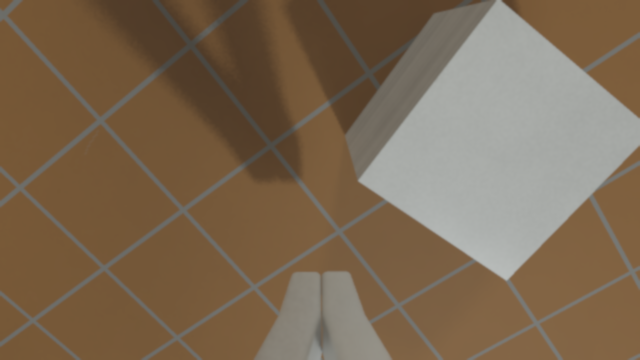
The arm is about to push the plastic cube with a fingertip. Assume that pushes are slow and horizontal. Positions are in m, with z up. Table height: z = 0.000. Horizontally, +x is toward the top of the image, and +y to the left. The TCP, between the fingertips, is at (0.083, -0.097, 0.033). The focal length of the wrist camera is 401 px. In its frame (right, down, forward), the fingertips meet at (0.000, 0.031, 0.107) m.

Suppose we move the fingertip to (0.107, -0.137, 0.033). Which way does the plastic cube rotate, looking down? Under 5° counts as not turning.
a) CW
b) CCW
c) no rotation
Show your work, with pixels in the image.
The push goes from (321, 294) to (483, 211).
In the image, it goes mostly right.
The center of mass is at (466, 133). Projected to the push's height, it's at (483, 144).
The push's line passes below the center of mass.
Pushing right, below the center of mass, turns it counterclockwise.
Answer: b
